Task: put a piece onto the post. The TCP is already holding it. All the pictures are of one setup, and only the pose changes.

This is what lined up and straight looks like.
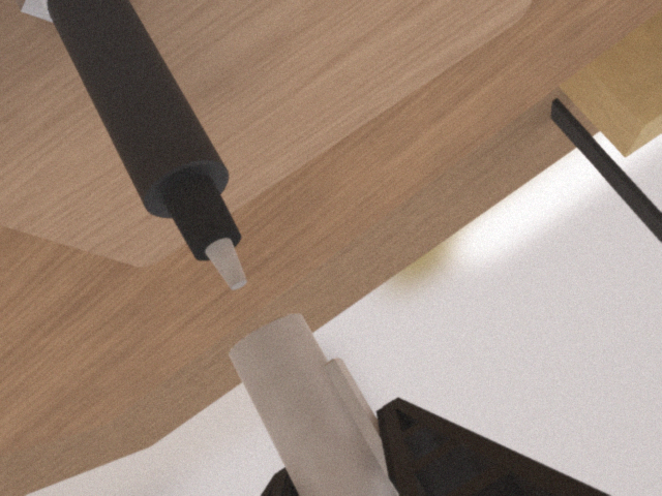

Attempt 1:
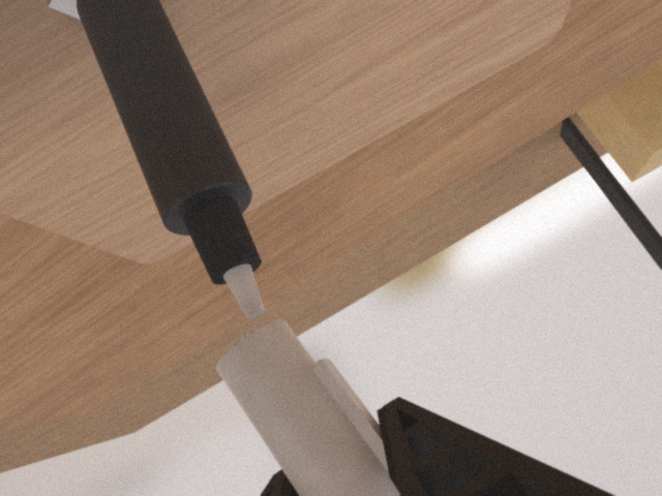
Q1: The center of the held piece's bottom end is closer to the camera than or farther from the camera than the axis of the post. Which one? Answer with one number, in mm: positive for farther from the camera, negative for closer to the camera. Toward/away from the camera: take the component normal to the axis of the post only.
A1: 3.0
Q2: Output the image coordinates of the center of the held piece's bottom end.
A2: (251, 344)
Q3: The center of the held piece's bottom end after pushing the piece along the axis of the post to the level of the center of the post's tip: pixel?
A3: (242, 324)
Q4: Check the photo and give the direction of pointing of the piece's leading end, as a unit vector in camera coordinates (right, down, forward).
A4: [-0.61, -0.73, 0.30]
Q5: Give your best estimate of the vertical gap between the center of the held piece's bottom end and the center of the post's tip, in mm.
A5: 4.5

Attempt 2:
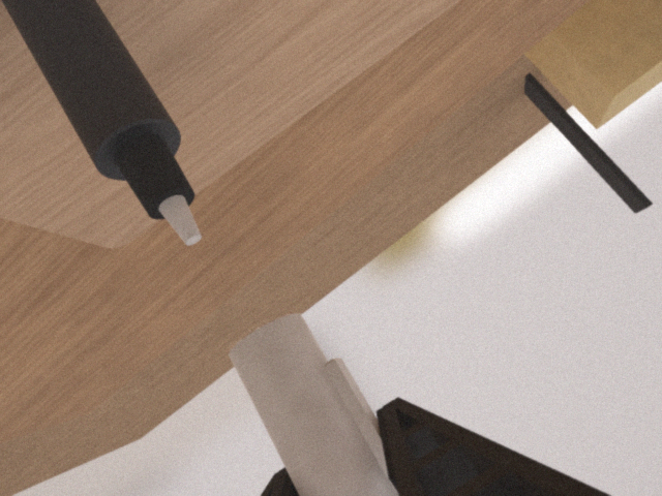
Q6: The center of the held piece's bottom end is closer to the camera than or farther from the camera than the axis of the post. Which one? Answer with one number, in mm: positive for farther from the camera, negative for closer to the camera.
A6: 0.2
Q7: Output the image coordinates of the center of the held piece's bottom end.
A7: (265, 334)
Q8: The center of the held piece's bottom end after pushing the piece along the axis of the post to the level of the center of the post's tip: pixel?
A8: (204, 234)
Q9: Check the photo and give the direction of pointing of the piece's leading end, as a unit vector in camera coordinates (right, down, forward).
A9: [-0.51, -0.81, 0.30]
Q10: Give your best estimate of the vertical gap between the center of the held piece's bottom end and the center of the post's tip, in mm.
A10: 25.5

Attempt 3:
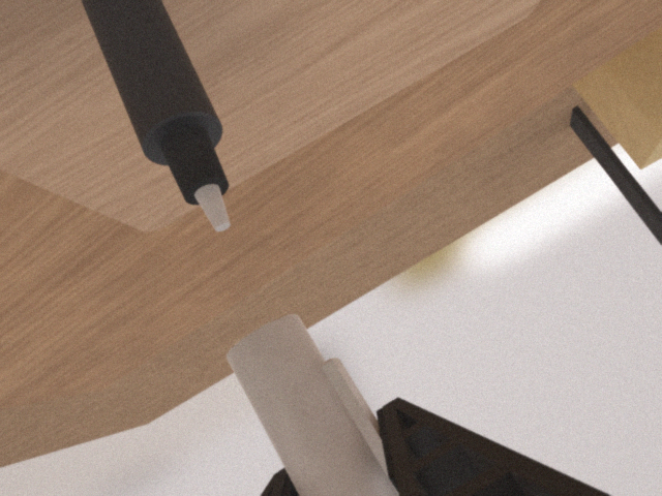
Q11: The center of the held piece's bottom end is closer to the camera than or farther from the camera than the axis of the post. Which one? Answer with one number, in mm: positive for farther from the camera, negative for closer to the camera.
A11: -4.9
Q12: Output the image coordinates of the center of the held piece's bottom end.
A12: (262, 336)
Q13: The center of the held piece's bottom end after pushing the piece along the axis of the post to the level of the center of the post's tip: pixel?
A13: (212, 221)
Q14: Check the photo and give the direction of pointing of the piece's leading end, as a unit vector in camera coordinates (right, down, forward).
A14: [-0.53, -0.79, 0.31]
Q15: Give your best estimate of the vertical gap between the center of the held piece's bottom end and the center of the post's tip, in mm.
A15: 27.9

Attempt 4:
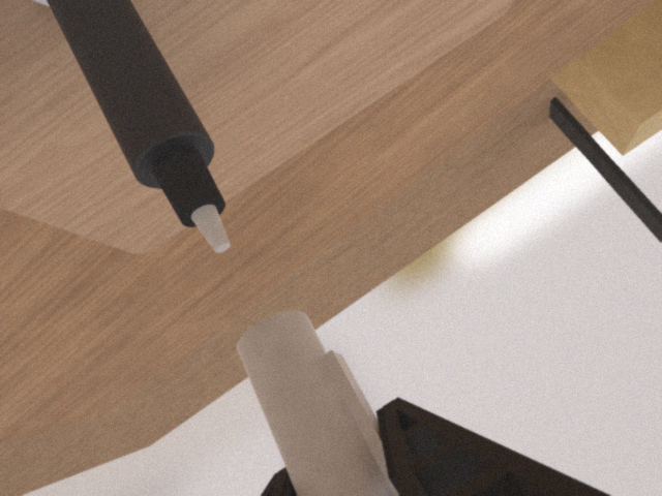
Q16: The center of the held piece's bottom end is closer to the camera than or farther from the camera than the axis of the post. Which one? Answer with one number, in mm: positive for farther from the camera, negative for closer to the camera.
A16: 2.8
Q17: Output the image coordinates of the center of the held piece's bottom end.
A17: (272, 332)
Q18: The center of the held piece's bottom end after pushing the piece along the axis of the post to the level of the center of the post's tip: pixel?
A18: (228, 250)
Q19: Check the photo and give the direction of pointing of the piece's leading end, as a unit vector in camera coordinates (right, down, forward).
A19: [-0.45, -0.73, 0.52]
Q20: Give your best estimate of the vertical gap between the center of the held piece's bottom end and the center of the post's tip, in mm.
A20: 21.8

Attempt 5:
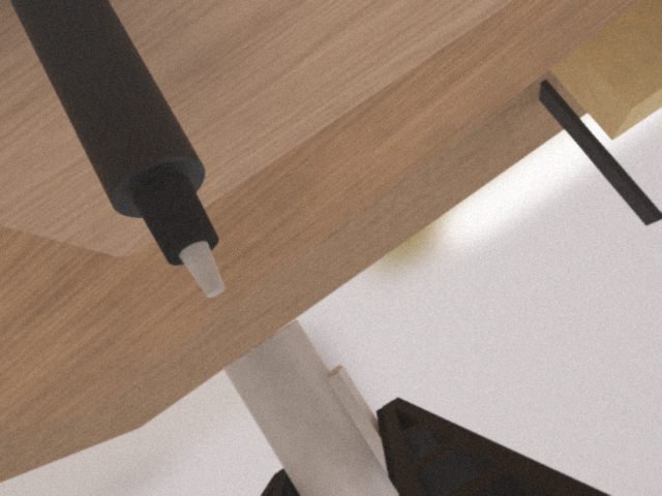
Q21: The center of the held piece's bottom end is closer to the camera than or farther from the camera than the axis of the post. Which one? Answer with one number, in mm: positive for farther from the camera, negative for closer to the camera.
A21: 0.6
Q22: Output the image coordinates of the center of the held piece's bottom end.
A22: (260, 342)
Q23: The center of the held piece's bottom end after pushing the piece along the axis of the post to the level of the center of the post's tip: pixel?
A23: (229, 286)
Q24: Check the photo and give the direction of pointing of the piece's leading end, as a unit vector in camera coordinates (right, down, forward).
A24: [-0.54, -0.84, 0.09]
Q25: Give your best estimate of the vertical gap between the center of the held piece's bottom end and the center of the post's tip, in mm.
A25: 12.7

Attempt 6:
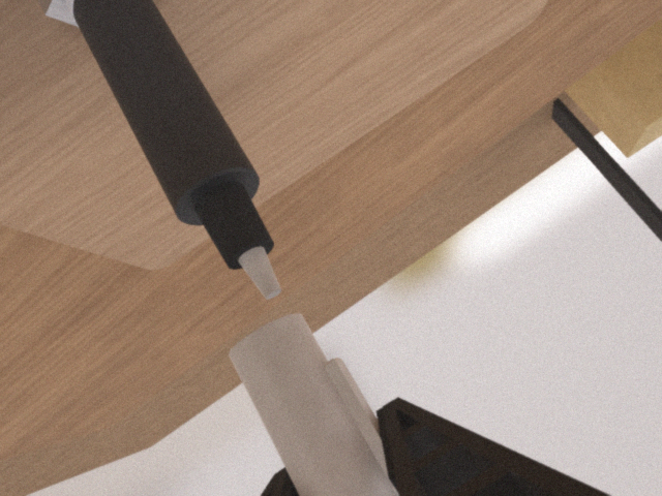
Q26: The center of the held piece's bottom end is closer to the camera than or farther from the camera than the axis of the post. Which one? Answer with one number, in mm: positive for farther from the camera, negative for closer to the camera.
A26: 1.0
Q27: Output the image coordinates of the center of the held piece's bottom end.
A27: (265, 334)
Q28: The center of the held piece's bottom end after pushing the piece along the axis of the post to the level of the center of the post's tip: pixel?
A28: (251, 308)
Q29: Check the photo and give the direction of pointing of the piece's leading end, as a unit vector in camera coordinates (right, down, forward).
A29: [-0.51, -0.81, 0.30]
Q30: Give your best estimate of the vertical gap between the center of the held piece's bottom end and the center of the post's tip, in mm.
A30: 6.2

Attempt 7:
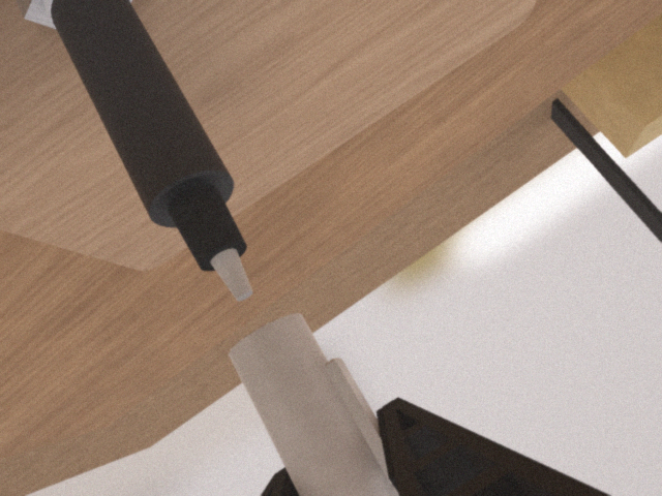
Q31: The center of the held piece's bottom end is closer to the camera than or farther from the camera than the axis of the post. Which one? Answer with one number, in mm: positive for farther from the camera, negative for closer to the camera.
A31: 0.0
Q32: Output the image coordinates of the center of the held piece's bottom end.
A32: (265, 334)
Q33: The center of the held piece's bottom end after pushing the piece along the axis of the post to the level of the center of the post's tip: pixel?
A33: (245, 296)
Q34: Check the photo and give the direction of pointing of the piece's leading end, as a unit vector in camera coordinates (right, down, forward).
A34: [-0.51, -0.81, 0.30]
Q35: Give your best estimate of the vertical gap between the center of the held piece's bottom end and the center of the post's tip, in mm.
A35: 9.1
